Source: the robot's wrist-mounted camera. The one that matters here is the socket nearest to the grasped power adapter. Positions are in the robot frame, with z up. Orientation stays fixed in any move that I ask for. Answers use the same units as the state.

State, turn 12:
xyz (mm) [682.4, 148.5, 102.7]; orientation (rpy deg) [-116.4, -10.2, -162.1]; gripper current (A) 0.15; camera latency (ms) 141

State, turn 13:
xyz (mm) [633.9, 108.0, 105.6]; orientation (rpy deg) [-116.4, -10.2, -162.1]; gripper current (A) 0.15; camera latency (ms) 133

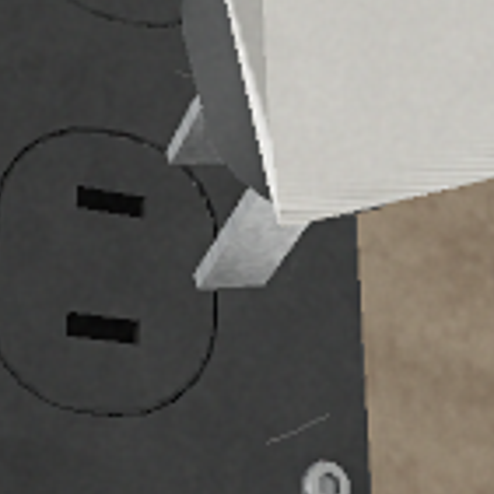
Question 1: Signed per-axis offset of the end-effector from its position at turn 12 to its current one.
[-48.5, -40.5, 2.9]
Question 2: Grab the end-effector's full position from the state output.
[633.9, 108.0, 105.6]
